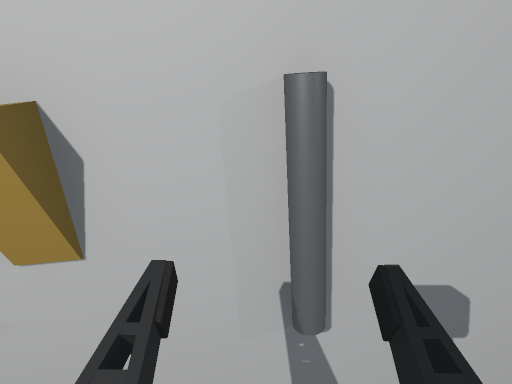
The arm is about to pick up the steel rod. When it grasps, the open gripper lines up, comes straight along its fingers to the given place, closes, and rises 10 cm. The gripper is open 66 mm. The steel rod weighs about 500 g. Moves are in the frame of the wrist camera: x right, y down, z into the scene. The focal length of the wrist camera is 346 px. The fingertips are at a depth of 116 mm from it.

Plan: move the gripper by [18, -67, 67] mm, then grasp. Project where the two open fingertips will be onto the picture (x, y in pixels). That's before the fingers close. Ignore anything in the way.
[239, 114] and [364, 118]

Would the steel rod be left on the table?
Yes.
